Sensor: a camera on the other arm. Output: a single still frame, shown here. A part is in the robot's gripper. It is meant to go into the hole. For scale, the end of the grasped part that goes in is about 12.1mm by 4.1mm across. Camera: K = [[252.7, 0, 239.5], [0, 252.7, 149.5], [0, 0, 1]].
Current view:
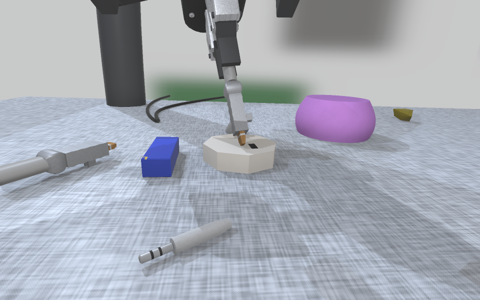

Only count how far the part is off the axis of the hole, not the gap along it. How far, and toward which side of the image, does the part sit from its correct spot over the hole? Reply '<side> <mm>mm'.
left 8mm
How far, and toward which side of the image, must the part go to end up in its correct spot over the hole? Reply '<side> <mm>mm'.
right 8mm
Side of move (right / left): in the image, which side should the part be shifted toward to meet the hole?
Right
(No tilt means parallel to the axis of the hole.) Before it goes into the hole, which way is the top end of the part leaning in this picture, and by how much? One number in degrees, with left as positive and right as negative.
14°
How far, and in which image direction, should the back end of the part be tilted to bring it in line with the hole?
14° to the right
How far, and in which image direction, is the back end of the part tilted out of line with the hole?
14° to the left
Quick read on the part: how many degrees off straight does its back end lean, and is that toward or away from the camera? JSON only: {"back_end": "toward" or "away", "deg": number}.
{"back_end": "away", "deg": 28}
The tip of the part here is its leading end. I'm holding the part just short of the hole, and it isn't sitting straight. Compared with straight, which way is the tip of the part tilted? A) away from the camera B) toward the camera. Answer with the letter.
B
